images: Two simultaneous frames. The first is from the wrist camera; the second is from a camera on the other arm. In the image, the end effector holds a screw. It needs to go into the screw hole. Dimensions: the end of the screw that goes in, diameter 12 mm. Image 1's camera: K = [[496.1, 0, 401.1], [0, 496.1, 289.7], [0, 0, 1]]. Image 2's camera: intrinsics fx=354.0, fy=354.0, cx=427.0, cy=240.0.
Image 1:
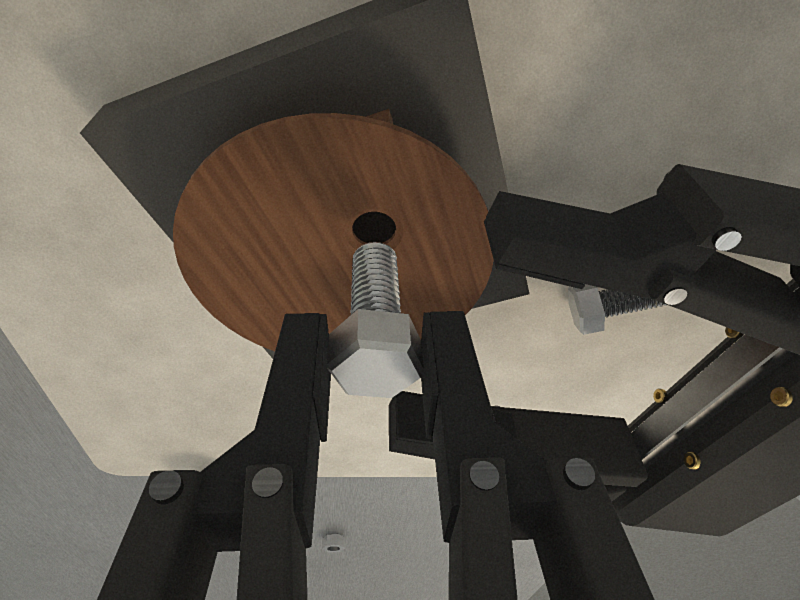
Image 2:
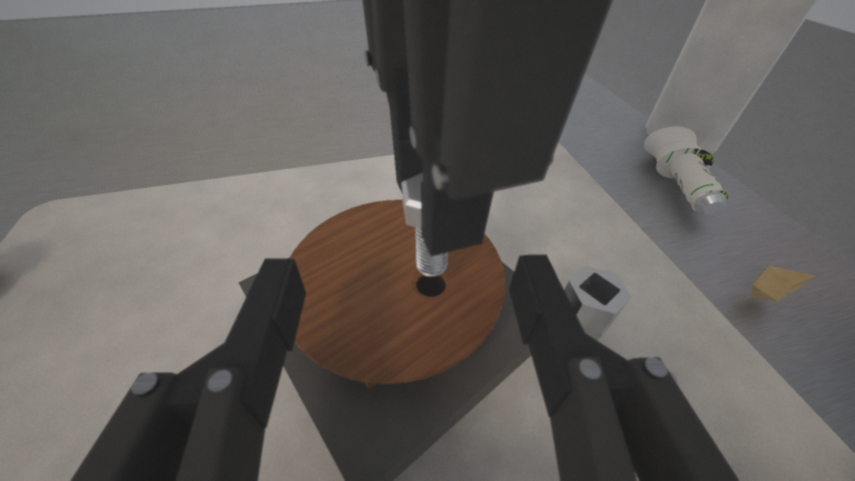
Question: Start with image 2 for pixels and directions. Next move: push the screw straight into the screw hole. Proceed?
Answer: Yes. It's lined up and straight, so guide it straight in.
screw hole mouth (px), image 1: (374, 232)
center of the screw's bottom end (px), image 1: (374, 258)
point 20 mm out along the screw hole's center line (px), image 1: (374, 281)
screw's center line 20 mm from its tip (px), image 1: (375, 313)
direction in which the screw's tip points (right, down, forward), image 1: [-0.05, -0.70, 0.71]
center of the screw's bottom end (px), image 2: (431, 265)
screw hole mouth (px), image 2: (431, 282)
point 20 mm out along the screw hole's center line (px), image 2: (431, 249)
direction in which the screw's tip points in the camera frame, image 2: [-0.01, 0.69, 0.72]
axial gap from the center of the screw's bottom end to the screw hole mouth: 11 mm
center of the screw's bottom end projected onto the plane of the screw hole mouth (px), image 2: (431, 282)
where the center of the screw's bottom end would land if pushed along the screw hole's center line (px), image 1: (374, 232)
